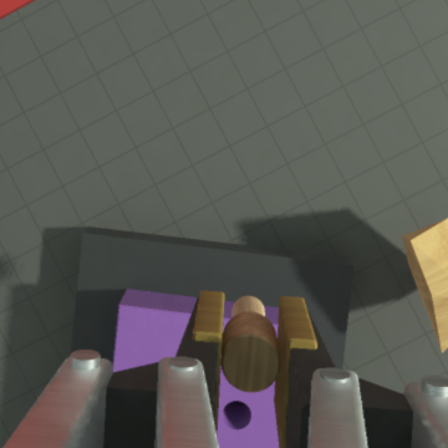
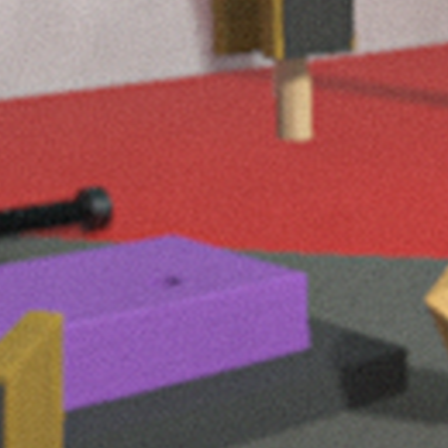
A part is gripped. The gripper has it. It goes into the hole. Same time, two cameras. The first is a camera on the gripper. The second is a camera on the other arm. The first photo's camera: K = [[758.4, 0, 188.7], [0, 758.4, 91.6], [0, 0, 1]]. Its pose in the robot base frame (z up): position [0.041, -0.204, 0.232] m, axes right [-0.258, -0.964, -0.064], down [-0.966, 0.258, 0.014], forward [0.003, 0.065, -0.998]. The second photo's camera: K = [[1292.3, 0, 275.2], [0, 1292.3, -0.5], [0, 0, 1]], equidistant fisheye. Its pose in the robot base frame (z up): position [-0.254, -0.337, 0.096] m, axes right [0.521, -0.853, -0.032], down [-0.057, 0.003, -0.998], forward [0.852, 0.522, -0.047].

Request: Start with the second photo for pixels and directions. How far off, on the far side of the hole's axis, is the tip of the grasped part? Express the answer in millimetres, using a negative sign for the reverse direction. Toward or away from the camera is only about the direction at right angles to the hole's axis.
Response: 21.8

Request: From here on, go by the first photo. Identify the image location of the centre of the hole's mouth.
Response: (236, 415)

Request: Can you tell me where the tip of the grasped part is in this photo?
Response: (248, 311)

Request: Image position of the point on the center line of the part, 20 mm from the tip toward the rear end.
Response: (249, 340)

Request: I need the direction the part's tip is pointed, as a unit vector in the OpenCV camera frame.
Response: [0.06, -0.01, 1.00]

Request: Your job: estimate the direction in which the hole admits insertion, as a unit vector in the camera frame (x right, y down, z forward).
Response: [0.06, -0.01, 1.00]

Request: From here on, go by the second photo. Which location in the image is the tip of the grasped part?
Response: (293, 137)

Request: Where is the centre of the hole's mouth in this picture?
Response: (162, 282)

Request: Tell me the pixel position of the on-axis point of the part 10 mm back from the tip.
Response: (292, 92)

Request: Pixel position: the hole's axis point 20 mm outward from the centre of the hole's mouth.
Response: (158, 187)

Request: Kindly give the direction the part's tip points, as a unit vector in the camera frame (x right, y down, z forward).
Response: [0.03, 1.00, 0.05]

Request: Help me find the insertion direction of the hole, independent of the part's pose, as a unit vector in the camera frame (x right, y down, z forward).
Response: [0.03, 1.00, 0.05]

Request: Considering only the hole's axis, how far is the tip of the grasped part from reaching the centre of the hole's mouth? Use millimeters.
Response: 26.0 mm

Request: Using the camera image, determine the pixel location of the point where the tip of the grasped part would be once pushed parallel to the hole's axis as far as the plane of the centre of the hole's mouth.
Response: (297, 252)

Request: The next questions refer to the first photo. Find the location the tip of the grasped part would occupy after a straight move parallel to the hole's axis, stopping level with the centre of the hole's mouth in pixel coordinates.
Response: (247, 282)
